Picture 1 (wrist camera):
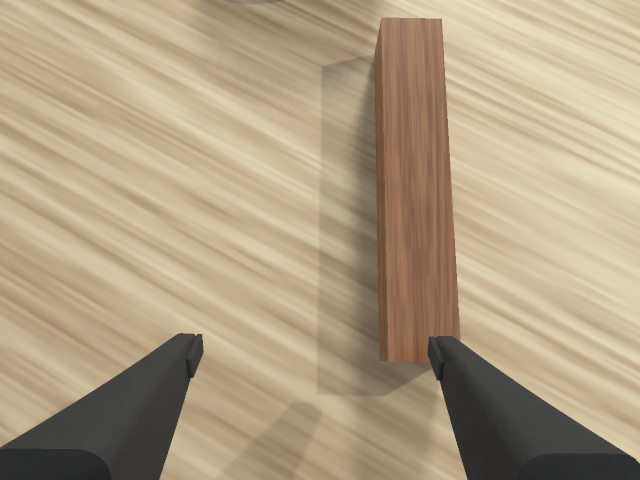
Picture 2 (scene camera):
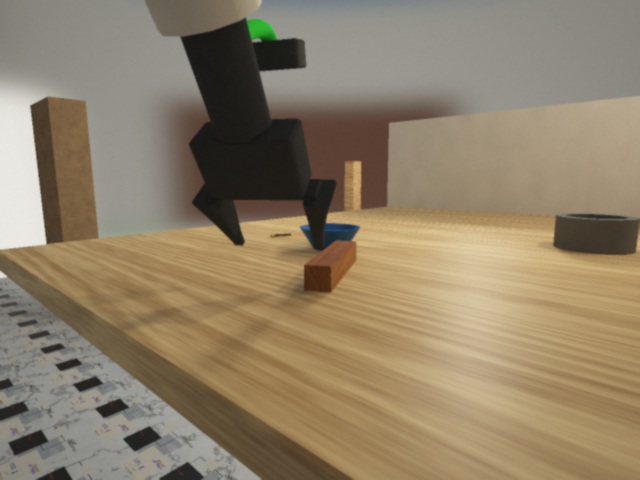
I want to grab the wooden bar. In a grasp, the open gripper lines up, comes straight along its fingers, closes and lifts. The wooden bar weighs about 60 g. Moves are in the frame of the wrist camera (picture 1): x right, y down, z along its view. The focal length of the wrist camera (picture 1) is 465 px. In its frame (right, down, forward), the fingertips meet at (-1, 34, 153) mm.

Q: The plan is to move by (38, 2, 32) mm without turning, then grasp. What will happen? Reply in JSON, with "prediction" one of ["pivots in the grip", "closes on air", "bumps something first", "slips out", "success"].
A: {"prediction": "success"}

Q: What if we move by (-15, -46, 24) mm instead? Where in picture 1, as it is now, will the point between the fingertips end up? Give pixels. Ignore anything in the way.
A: (276, 208)

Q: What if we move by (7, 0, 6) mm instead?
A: (337, 339)

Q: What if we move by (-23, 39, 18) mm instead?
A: (254, 439)

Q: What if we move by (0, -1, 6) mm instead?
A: (315, 337)

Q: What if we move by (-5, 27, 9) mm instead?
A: (302, 414)

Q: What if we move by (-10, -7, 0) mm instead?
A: (284, 323)
